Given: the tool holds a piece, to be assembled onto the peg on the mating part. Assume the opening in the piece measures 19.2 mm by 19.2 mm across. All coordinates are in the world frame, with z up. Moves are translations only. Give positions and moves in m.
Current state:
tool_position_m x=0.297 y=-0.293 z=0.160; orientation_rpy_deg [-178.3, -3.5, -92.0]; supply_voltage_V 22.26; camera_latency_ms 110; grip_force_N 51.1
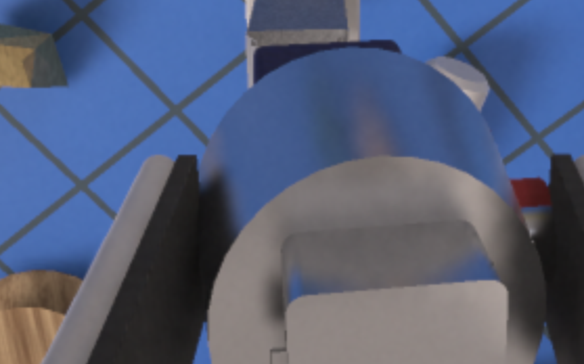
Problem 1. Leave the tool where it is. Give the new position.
x=0.297 y=-0.293 z=0.160
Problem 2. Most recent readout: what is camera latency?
110 ms
